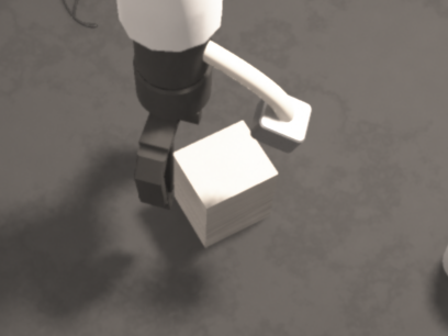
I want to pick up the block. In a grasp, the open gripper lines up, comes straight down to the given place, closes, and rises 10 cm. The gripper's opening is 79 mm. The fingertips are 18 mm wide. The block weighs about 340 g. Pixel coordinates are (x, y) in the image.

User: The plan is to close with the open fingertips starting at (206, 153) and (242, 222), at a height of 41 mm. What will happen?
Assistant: It's held firmly, and lifts cleanly.
